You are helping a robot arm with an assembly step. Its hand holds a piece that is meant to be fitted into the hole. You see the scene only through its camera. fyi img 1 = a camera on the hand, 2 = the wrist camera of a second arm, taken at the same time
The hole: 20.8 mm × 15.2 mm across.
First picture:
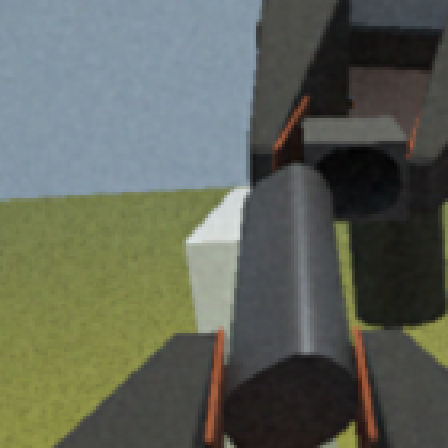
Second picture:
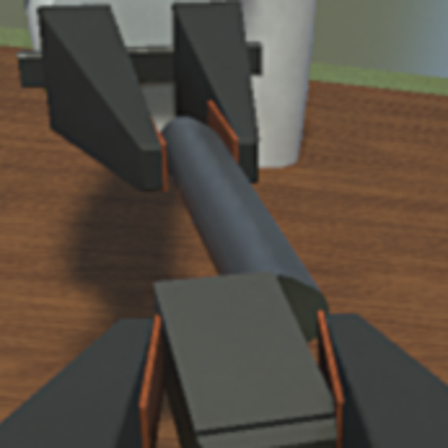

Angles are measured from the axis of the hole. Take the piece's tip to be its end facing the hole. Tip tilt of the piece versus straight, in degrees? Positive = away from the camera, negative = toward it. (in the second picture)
-5°

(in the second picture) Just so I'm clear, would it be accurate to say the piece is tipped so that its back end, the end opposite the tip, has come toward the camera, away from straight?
No

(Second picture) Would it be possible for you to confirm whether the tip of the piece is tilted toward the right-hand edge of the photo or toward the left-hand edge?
It is tilted toward the right-hand edge.

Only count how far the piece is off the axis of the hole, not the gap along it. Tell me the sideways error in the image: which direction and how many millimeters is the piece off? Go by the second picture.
Right, 13.5 mm

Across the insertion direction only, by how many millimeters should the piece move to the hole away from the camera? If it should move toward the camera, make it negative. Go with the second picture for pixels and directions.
-9.3 mm

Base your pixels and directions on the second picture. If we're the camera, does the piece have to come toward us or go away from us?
toward us

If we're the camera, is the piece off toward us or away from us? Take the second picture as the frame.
away from us
